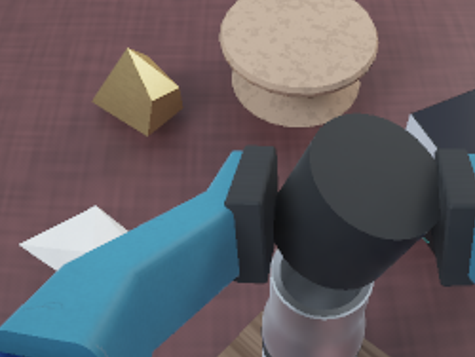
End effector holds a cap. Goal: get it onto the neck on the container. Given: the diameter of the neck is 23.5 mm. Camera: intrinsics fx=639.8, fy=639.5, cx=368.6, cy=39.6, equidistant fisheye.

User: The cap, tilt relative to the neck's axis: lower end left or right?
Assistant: left
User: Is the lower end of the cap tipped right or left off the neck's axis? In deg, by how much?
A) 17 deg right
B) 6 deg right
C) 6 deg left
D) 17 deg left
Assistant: D
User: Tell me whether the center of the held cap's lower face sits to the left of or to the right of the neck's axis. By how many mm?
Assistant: 0.5 mm right
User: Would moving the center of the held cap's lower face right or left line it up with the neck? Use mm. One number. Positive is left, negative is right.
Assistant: 0.5
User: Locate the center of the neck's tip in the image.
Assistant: (322, 271)
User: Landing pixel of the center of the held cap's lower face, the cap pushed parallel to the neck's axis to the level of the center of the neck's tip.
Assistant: (326, 262)
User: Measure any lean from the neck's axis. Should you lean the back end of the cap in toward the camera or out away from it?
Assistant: toward
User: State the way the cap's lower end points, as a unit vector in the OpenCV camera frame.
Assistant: [-0.43, 0.67, 0.61]
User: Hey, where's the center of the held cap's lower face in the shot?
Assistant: (332, 230)
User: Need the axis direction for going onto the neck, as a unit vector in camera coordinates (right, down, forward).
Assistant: [-0.13, 0.73, 0.67]
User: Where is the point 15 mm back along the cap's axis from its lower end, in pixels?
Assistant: (363, 194)
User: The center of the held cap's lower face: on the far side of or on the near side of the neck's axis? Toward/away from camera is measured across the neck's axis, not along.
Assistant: far side
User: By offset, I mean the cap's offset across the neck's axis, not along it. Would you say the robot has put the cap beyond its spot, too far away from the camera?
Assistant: Yes
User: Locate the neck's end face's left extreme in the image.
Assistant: (273, 261)
